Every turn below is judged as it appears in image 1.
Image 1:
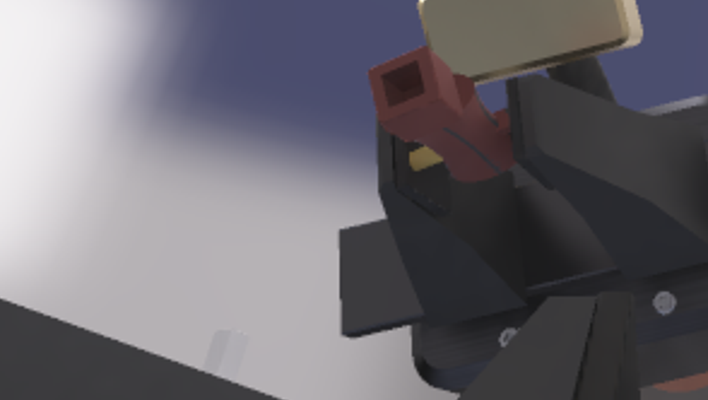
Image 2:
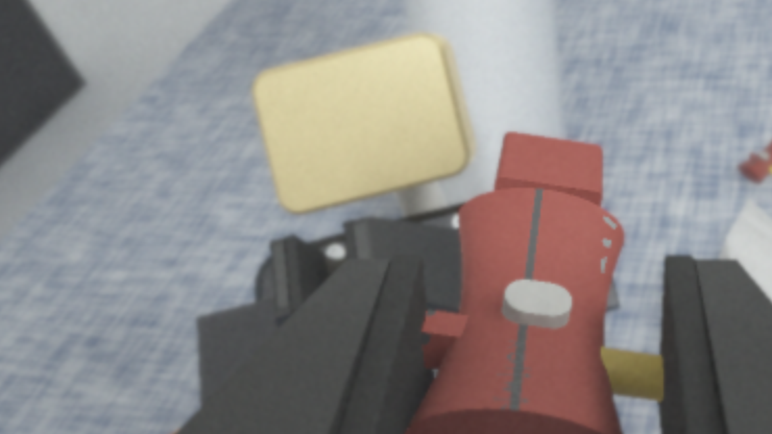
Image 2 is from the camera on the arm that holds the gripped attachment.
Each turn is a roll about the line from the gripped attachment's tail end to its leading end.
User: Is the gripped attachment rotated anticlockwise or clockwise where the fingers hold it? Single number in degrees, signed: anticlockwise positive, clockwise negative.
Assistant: 10
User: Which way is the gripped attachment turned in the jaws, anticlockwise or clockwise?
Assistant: Anticlockwise
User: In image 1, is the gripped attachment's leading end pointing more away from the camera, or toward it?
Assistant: Toward
